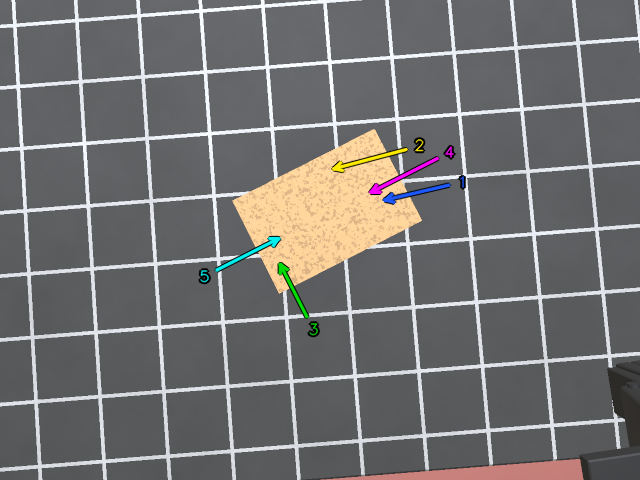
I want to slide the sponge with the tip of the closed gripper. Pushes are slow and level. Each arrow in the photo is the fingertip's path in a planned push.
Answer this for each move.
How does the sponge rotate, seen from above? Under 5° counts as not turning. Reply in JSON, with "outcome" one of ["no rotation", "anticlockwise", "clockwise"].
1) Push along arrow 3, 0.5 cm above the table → {"outcome": "clockwise"}
